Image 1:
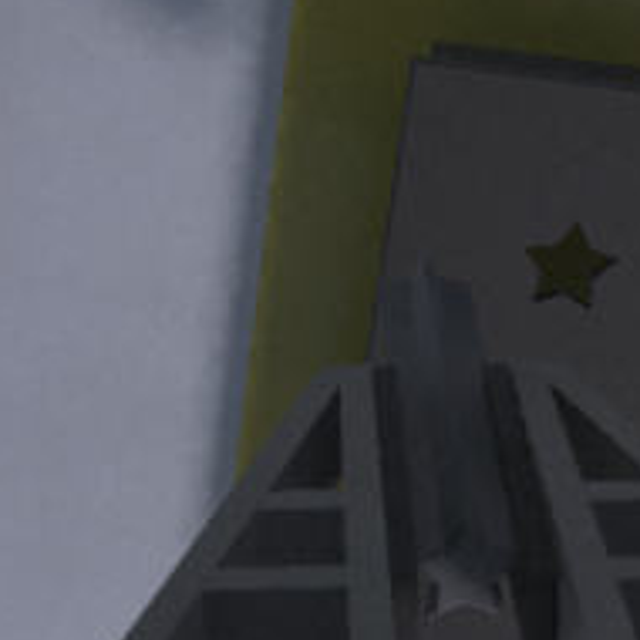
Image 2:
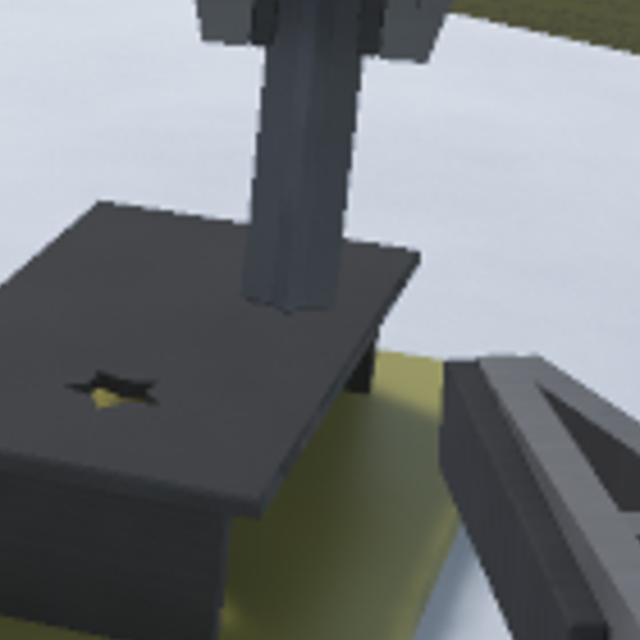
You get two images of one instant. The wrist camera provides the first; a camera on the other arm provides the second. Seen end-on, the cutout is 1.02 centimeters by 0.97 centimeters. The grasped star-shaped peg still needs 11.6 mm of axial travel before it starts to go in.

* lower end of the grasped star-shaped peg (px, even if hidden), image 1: (423, 295)
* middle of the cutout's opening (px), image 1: (568, 268)
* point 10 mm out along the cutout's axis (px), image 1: (581, 304)
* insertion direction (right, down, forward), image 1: [-0.01, -0.41, 0.91]
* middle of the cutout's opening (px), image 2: (115, 390)
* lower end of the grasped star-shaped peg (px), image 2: (287, 303)
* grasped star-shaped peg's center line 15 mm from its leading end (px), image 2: (304, 149)
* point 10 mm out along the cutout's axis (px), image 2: (123, 293)
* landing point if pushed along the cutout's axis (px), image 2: (275, 417)
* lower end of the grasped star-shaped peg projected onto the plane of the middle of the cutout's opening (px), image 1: (416, 254)
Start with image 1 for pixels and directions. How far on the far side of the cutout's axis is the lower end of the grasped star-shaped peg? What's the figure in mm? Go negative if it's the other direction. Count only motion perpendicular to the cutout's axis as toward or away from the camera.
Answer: -5.8
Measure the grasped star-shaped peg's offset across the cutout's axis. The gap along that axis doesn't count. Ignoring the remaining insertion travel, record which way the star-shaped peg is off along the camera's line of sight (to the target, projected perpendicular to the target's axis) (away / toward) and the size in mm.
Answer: Toward, 5.8 mm
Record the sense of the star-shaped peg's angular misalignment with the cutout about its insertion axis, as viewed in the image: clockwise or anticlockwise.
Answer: anticlockwise
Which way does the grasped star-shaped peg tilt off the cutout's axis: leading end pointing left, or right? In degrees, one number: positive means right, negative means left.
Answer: 0
